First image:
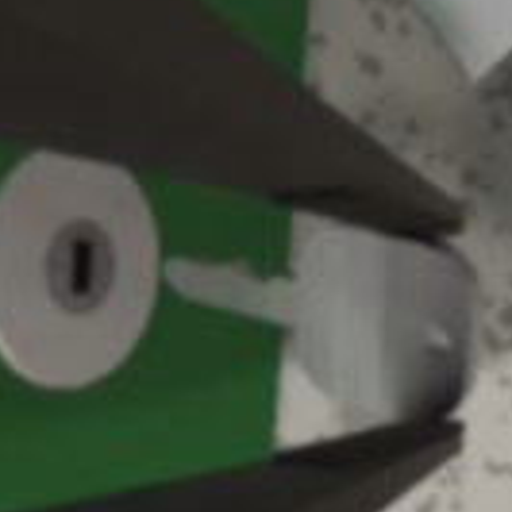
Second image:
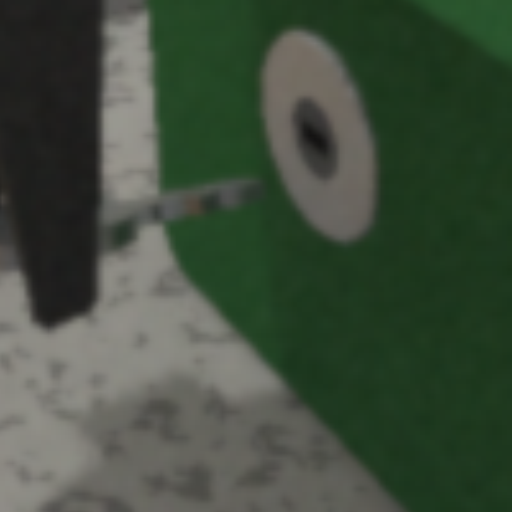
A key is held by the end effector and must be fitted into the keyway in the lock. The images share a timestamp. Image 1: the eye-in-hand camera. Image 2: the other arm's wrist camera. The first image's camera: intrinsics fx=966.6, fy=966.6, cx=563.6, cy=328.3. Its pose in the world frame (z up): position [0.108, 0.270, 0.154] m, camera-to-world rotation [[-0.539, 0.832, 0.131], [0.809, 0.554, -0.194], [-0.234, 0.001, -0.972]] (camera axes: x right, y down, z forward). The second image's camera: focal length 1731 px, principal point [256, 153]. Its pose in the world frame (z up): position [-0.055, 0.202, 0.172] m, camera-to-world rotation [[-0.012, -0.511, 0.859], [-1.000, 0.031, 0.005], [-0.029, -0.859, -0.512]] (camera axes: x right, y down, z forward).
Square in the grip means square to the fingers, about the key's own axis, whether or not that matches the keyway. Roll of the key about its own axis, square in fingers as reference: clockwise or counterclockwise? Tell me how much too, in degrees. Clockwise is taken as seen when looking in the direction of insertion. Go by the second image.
counterclockwise, 20°
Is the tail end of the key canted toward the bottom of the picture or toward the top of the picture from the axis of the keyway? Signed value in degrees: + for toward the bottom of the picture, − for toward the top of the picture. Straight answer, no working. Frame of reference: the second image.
-6
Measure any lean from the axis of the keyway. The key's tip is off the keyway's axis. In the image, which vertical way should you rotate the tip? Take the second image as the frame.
Up
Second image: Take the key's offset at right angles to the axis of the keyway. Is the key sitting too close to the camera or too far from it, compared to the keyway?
Too far
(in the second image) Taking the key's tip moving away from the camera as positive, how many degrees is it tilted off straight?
-6°
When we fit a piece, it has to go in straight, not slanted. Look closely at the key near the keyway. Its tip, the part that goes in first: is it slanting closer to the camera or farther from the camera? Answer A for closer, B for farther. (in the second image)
A
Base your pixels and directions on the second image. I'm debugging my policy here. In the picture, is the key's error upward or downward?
Downward
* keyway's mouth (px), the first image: [81, 267]
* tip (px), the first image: [170, 266]
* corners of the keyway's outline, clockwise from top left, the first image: [73, 238], [93, 240], [89, 295], [69, 294]
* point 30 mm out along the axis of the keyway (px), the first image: [303, 286]
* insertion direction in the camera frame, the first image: [-0.97, -0.09, 0.23]
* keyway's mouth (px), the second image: [315, 138]
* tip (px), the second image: [261, 188]
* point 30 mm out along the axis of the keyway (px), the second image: [116, 201]
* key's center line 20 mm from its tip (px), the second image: [119, 216]
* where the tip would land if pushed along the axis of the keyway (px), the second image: [319, 169]
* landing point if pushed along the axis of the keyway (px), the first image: [107, 260]
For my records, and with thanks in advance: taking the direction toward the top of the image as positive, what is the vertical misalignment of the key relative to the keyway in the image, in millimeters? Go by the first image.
+1.1 mm
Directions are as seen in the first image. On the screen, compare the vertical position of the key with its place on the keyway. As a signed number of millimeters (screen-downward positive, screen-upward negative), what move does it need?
+1.1 mm
